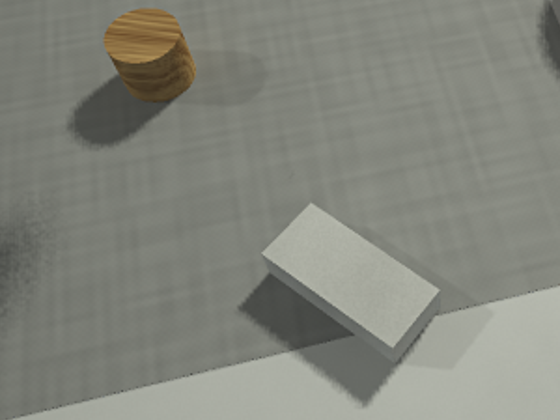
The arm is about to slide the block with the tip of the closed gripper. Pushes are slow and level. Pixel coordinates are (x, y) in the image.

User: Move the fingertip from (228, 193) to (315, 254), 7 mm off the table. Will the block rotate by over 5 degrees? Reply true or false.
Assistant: false
